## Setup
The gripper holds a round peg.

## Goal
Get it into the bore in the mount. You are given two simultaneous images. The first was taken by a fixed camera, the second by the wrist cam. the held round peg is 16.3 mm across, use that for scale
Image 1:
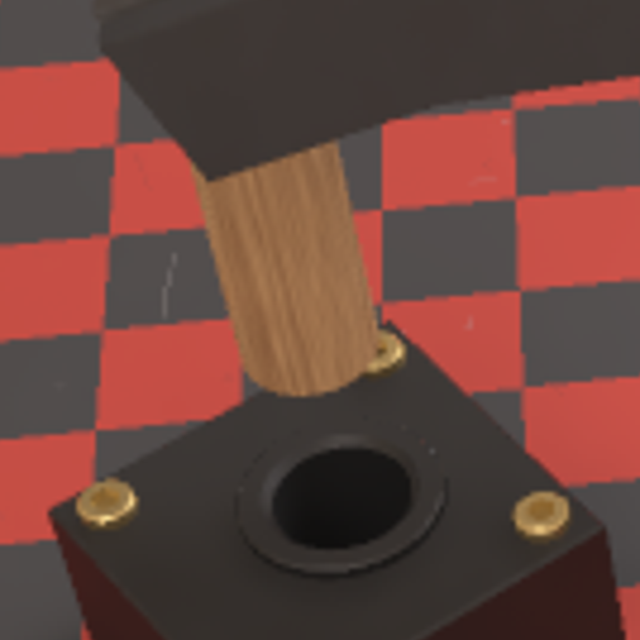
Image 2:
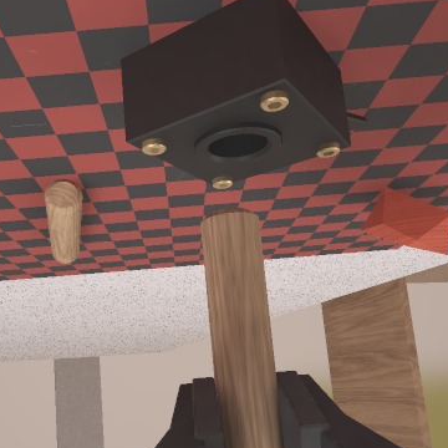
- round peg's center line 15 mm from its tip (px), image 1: (291, 268)
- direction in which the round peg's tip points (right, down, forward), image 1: [-0.03, 0.67, 0.74]

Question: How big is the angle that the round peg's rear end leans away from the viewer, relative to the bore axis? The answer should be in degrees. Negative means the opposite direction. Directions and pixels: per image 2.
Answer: 0

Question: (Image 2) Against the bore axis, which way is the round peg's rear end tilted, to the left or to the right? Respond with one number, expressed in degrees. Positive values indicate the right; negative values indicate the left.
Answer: 0
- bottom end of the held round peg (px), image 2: (228, 214)
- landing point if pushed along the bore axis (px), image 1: (339, 465)
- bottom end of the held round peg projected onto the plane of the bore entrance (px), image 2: (222, 150)
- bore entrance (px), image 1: (340, 491)
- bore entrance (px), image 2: (238, 149)
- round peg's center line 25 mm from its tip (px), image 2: (237, 302)
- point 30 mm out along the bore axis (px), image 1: (297, 319)
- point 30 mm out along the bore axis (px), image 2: (248, 251)
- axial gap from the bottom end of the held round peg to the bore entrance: 19.2 mm

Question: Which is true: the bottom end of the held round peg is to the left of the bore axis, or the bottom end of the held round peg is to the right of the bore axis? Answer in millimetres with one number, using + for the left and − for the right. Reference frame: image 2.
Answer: 4.4

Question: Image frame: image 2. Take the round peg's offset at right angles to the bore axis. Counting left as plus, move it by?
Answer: -4.4 mm
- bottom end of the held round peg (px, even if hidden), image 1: (313, 357)

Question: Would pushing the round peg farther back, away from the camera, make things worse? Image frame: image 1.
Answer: Yes

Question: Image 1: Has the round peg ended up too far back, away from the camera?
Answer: Yes
